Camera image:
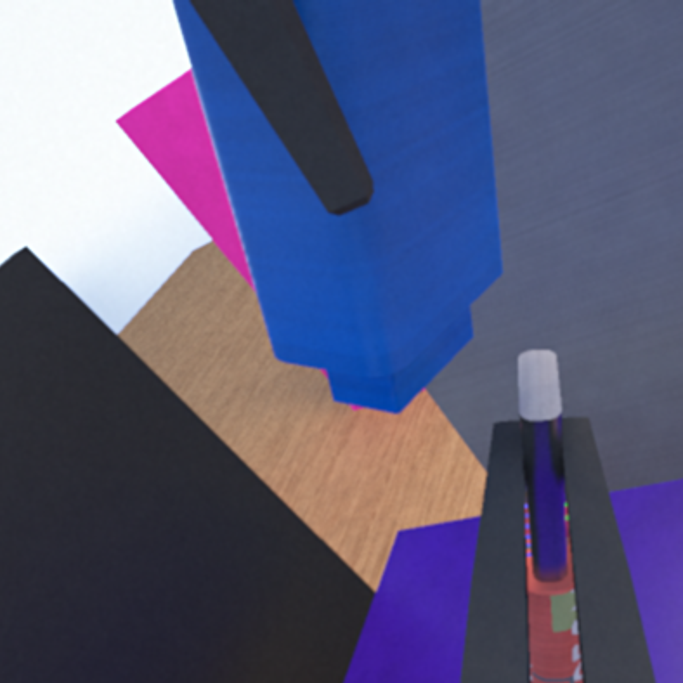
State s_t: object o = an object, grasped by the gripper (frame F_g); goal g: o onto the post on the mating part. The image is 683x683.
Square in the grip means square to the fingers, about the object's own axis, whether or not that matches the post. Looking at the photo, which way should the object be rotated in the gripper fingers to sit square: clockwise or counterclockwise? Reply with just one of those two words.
counterclockwise
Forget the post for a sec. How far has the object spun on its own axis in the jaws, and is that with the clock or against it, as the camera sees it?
24 degrees with the clock
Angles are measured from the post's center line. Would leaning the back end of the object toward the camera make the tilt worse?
No
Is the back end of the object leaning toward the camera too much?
No
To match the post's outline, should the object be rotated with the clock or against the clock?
against
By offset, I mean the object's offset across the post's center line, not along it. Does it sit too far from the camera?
Yes.
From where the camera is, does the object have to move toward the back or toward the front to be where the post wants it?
front
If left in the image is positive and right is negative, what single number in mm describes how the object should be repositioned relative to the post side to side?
-25.9 mm
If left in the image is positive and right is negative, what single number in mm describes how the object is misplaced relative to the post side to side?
+25.9 mm
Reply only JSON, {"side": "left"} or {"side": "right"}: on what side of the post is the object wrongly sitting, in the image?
{"side": "left"}
